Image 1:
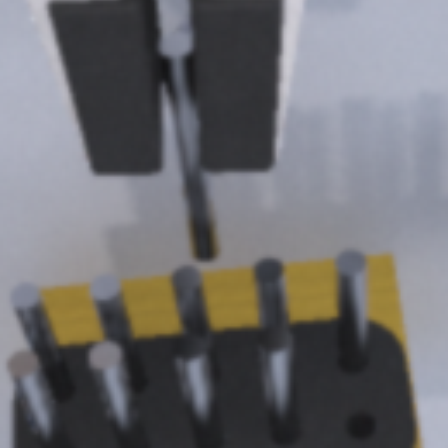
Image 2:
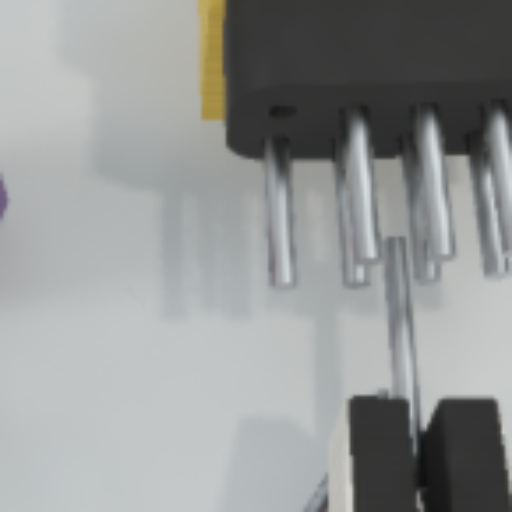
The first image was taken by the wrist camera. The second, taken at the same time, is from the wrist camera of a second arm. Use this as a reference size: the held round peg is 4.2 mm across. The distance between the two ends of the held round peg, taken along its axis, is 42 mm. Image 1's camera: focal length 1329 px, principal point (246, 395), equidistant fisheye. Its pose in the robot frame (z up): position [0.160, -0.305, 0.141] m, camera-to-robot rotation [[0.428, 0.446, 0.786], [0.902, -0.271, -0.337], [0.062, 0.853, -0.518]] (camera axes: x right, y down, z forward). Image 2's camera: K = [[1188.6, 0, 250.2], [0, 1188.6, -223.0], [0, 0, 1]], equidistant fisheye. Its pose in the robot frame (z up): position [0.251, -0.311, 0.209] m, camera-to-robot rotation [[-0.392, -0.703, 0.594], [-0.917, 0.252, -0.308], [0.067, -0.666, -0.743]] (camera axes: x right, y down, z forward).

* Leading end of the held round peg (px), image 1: (205, 250)
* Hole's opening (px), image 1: (361, 425)
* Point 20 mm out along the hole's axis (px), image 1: (360, 348)
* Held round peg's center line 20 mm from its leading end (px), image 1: (192, 162)
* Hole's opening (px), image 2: (281, 111)
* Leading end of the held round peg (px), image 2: (393, 240)
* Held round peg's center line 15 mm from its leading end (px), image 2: (400, 326)
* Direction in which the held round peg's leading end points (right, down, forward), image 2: [-0.02, -0.73, 0.69]
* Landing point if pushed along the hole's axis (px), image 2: (386, 169)
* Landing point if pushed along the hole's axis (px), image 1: (214, 301)
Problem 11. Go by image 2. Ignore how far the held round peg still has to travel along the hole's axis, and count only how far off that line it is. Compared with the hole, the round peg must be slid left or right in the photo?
Left
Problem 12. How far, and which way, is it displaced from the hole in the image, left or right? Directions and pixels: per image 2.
16 mm right
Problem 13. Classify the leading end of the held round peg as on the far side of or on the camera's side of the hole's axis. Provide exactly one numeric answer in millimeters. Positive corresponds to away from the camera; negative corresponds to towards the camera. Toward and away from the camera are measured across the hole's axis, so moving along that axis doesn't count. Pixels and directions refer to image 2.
27
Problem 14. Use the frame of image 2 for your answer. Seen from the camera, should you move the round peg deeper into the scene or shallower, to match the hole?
Shallower
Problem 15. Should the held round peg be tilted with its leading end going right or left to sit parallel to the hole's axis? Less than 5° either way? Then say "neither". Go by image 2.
neither
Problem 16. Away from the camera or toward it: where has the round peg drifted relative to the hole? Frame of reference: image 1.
Away from it
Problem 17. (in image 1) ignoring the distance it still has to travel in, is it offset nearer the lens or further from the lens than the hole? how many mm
further from the lens, 24 mm
